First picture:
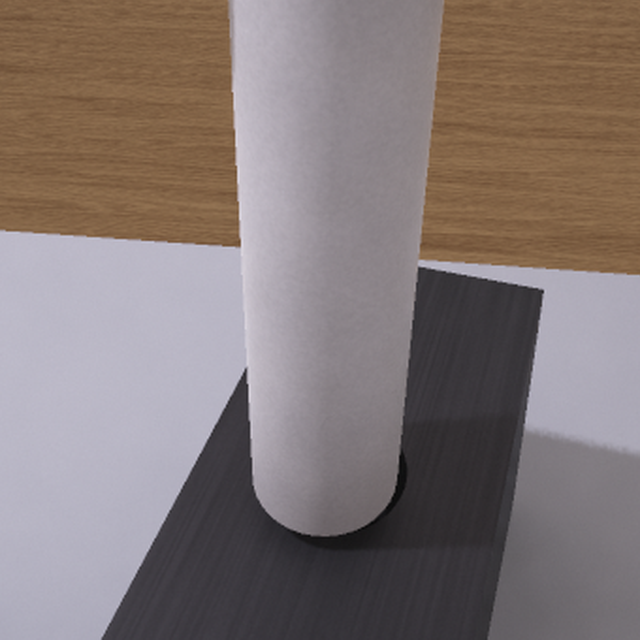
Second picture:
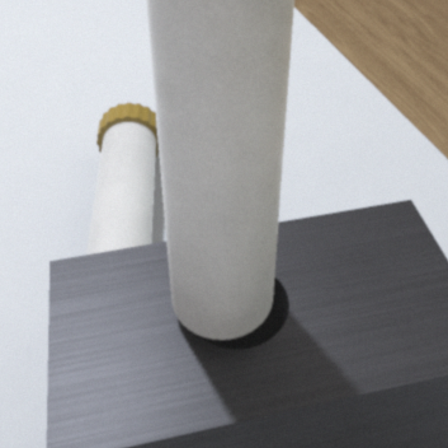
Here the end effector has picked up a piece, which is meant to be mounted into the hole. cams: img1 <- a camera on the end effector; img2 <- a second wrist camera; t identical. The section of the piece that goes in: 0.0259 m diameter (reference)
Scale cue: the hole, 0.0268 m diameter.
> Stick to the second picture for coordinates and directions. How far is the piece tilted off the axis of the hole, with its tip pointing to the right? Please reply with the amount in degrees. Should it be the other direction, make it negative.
-1.2

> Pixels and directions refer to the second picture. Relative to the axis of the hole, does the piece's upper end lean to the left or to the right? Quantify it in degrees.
Right, 1.2 degrees

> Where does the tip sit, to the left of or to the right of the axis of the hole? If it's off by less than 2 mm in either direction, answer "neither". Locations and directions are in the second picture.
Left

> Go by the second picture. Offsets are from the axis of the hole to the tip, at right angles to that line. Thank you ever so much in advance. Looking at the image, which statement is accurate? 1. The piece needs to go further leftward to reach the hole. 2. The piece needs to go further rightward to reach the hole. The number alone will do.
2

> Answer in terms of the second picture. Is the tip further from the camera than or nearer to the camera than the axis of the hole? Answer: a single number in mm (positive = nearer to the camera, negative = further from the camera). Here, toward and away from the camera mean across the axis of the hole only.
0.1

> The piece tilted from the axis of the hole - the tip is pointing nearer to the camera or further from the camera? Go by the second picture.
Further
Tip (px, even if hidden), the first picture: (325, 475)
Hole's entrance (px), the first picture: (335, 470)
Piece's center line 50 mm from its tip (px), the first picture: (330, 265)
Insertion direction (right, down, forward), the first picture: [0.00, 0.81, 0.59]
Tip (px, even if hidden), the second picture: (222, 296)
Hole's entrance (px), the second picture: (237, 303)
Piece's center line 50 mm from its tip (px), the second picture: (221, 152)
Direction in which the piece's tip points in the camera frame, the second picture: [-0.02, 0.78, 0.62]
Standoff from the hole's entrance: 3.4 mm
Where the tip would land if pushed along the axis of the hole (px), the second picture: (222, 304)
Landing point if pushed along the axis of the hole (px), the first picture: (325, 486)

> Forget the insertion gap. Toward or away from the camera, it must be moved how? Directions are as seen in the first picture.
Away from the camera
